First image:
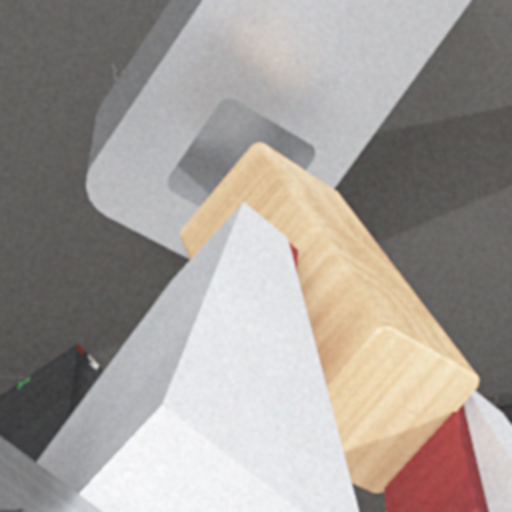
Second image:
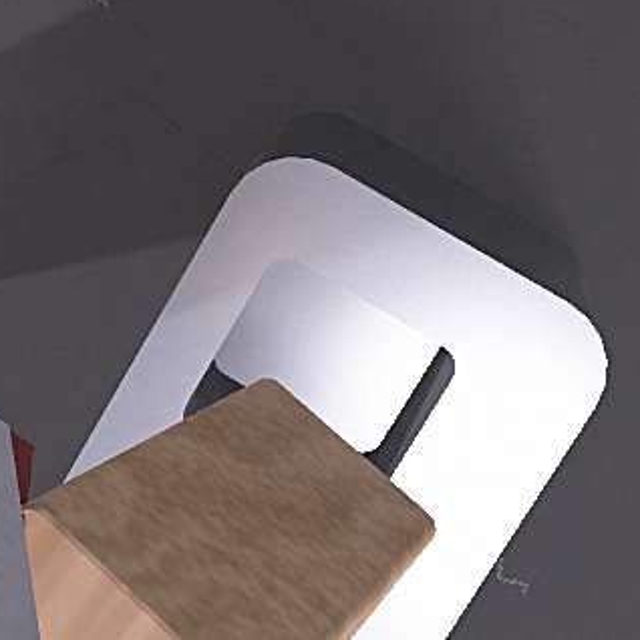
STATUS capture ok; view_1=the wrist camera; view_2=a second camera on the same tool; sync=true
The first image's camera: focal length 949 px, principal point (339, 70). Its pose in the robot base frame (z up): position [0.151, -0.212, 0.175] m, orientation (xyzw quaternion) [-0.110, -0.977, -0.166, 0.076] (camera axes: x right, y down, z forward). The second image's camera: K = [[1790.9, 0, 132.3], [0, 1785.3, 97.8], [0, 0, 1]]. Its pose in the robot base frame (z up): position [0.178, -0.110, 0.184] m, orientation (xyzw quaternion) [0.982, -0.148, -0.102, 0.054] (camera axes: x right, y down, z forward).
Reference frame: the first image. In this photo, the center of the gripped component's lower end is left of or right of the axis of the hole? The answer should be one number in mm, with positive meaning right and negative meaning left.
1.2
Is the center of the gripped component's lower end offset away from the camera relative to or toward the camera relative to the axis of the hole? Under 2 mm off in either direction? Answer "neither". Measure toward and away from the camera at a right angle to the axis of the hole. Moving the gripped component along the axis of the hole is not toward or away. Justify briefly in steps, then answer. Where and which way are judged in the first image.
The first image: tip at (261, 214), hole at (242, 168)
The second image: tip at (286, 530), hole at (317, 392)
Let g be the gap along the axis, d the offset away from the first image's camera, and s the offset to the right in the first image
s ≈ 1.2 mm
In the first image it looks 6.7 mm out along the axis: 0.41 g + 0.91 d - 0.01 s = 6.7
In the second image it looks 10.2 mm out along the axis: 0.31 g - 0.81 d + 0.49 s = 10.2
Solving: g = 23.1 mm, d = -3.0 mm
=> toward
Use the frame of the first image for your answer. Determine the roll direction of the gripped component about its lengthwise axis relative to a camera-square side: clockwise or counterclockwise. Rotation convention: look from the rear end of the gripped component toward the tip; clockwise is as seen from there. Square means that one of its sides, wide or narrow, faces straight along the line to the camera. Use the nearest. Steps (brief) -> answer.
Across its tip, its midline runs from (221, 261) to (300, 167)
Square to the camera, that would run from (207, 248) to (313, 181)
So it's rolled about 22° counterclockwise
=> counterclockwise
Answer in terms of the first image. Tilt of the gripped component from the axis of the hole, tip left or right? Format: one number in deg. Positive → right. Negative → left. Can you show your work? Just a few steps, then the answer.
Tip at (261, 214)
30 mm back along its center line: (349, 360)
If it were straight, that would be at (292, 343)
The difference has a component of 53.1 px right
At about 9.43 px/mm, that's 53.1 / 9.43 = 5.6 mm
Its rear end leans asin(5.6 / 30) = 11° that way, so its tip points left
=> -11
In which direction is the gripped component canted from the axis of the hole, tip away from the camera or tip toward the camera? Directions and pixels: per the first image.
toward
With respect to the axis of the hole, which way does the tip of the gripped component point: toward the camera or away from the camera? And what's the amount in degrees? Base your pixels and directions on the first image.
toward, 9°
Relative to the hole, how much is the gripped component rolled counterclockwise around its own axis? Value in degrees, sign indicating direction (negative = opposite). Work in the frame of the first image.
-6
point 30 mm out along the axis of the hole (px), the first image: (262, 262)
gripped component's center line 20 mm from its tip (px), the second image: (183, 611)
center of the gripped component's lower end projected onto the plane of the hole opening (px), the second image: (314, 430)
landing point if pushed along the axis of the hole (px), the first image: (245, 148)
